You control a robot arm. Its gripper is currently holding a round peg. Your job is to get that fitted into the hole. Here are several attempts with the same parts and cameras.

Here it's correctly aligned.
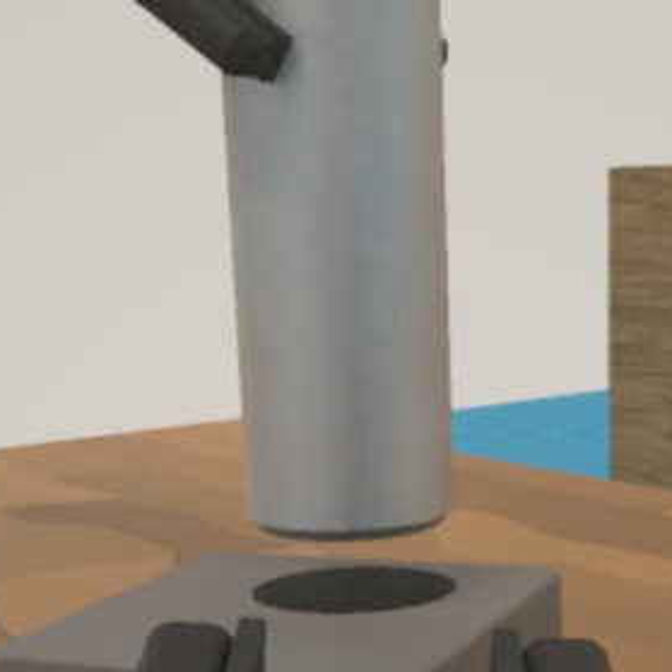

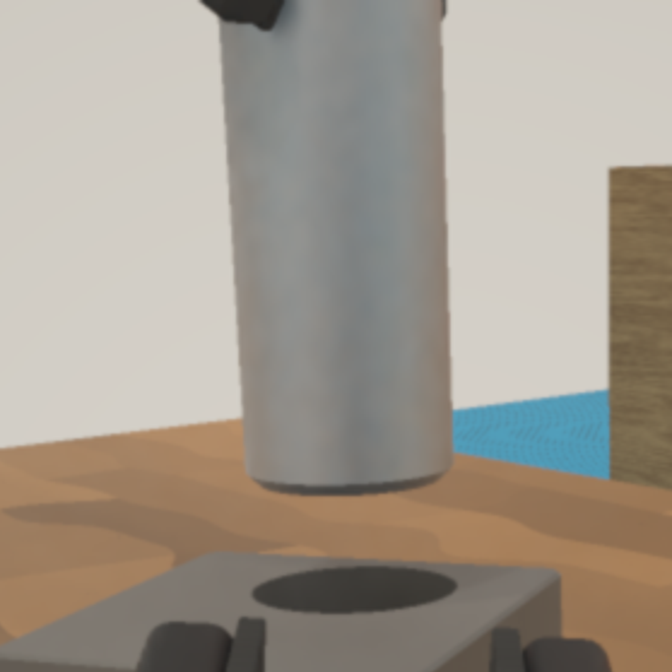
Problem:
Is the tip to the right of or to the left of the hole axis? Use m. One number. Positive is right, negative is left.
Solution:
0.0001

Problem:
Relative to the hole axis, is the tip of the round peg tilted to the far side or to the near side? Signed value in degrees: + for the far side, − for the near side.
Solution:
0

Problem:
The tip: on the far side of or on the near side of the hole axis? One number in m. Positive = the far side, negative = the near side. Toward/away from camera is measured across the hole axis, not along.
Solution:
-0.0001

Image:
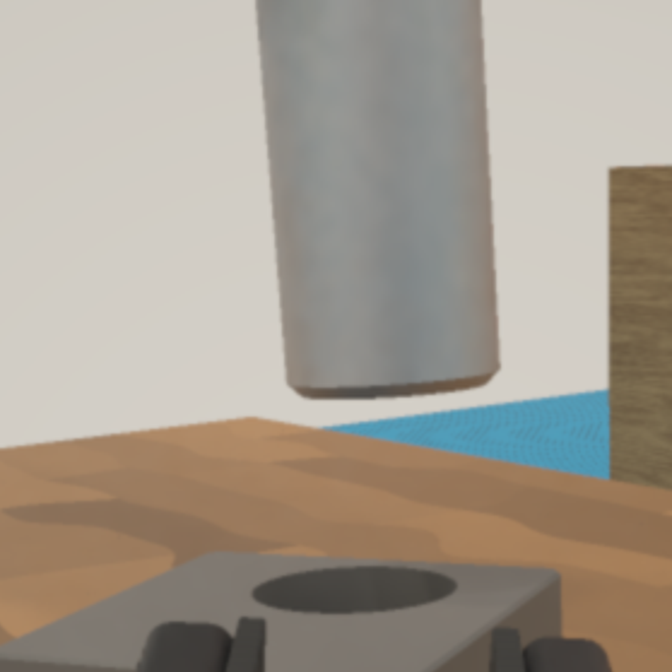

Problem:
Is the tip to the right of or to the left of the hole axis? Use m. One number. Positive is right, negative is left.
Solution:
0.0070

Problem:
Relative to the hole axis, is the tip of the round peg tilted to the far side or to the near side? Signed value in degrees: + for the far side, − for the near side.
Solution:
-2

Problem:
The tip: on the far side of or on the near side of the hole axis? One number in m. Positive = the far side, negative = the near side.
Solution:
-0.0048

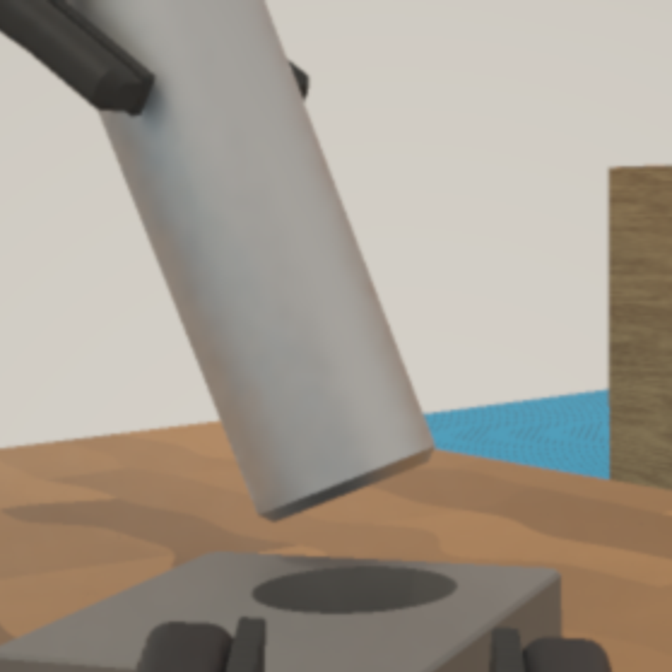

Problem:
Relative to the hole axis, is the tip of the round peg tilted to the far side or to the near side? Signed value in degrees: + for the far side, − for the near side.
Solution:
-10

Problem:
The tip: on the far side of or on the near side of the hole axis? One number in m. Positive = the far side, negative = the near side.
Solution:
0.0240

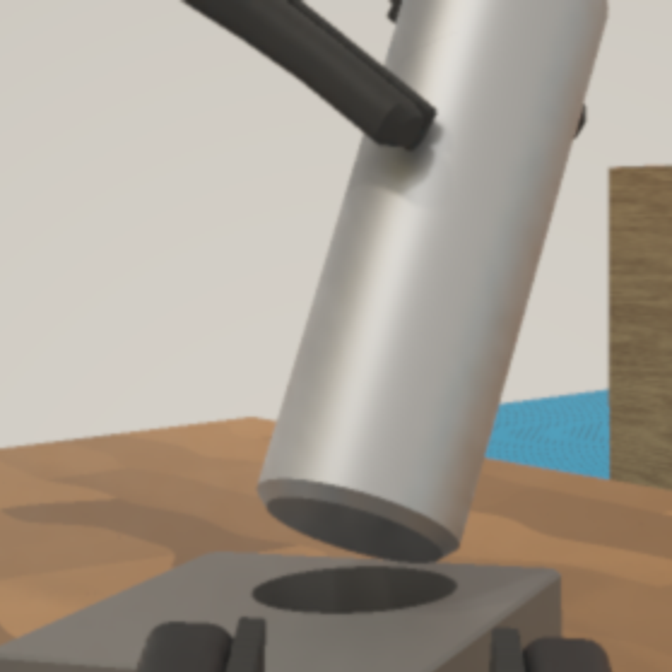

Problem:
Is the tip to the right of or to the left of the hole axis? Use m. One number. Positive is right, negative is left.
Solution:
0.0004

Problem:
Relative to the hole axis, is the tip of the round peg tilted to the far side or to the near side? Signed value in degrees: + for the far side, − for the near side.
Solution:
-26

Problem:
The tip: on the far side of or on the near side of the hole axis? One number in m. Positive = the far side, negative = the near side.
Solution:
-0.0065
